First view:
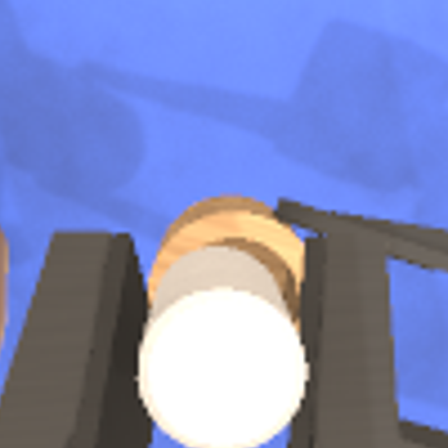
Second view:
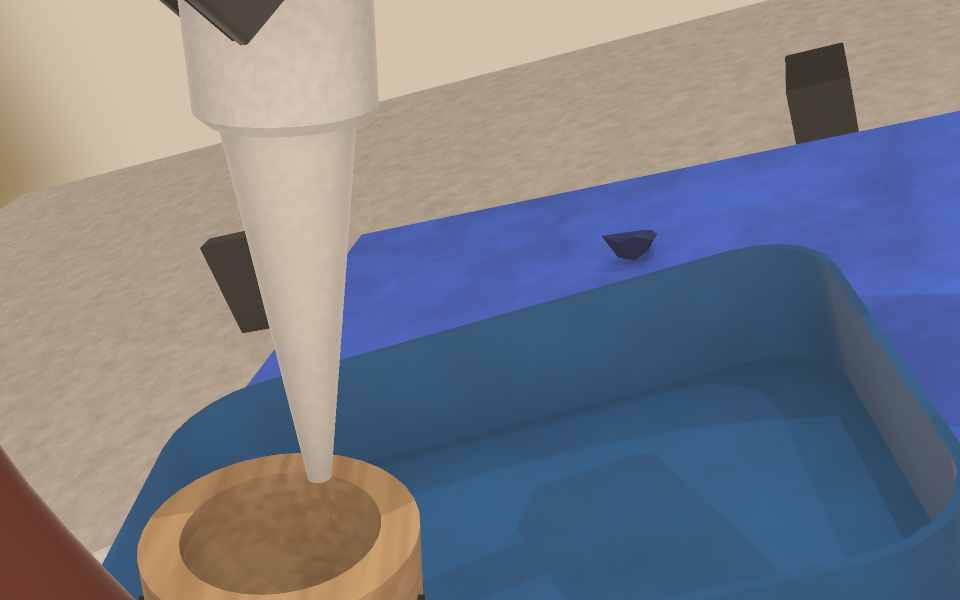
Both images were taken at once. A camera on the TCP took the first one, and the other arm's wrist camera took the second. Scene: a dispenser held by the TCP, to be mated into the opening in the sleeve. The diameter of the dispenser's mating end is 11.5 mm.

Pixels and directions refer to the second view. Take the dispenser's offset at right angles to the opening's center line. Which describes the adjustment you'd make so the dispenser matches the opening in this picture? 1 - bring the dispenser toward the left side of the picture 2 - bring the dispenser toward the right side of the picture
1

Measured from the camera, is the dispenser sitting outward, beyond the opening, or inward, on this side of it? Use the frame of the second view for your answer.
Outward

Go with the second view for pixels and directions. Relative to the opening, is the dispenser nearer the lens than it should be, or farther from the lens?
Farther
